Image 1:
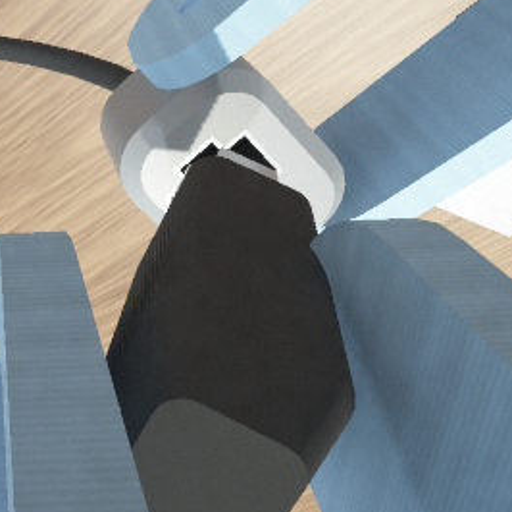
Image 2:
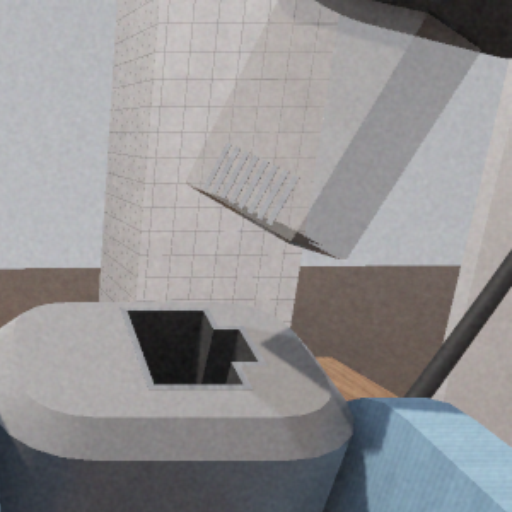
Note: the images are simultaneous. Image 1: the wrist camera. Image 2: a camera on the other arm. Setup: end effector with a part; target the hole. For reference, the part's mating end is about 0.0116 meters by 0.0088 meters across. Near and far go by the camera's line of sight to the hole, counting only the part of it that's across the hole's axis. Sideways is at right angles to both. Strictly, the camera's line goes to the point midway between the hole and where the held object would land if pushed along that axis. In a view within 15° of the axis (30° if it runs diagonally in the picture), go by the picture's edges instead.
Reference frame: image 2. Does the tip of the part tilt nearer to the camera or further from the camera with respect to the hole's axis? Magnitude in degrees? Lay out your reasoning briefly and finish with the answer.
If it were straight, the part would be seen about 70° from end-on
It's seen about 85° from end-on
Its rear end leans 85 - 70 = 15° further from the camera, so its tip points nearer to the camera
So: 15° nearer
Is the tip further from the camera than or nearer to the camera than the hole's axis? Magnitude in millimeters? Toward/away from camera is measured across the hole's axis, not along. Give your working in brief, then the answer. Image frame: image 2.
Image 2: tip at [261, 221], hole at [180, 345]
Image 1: tip at [224, 203], hole at [223, 184]
Let g be the gap along the axis, d the offset away from image 2's camera, and s the offset to the right in image 2
s ≈ 3.9 mm
In image 2 it looks 10.1 mm out along the axis: 0.87 g + 0.49 d - 0.02 s = 10.1
In image 1 it looks -1.1 mm across the axis (right is positive): -0.98 d + 0.21 s = -1.1
Solving: g = 10.6 mm, d = 2.0 mm
So: 2.0 mm further
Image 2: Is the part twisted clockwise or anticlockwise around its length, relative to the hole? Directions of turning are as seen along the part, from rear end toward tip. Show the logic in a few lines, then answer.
Across its tip, its midline runs from [212, 193] to [317, 253]
Matched to the hole, that would run from [235, 202] to [292, 244]
So it's rolled about 24° anticlockwise
So: anticlockwise
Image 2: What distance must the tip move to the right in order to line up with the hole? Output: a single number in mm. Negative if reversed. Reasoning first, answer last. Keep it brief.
Tip at [261, 221], hole at [180, 345]
Gap along the axis ≈ 10.6 mm
Pushed straight in, it lands at [231, 342]
Its miss has a component of 48.9 px to the right
Scale that way ≈ 12.49 px/mm
Offset = 48.9 / 12.49 = 3.9 mm
So: -3.9
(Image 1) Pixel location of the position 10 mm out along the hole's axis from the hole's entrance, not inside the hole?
[248, 221]
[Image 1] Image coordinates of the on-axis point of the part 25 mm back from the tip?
[216, 283]
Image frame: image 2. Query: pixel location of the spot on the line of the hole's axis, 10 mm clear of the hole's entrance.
[203, 231]
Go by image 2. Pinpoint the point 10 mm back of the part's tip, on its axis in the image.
[338, 86]
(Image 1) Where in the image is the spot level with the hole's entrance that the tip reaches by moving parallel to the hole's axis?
[198, 164]
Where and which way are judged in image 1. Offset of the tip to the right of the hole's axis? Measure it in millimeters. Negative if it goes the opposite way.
-1.1
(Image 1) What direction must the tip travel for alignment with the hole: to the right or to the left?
right
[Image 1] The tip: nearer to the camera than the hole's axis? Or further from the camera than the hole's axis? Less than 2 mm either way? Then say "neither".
nearer
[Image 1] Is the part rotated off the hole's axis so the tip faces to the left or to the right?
right
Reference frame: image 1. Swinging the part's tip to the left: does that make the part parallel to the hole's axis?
yes
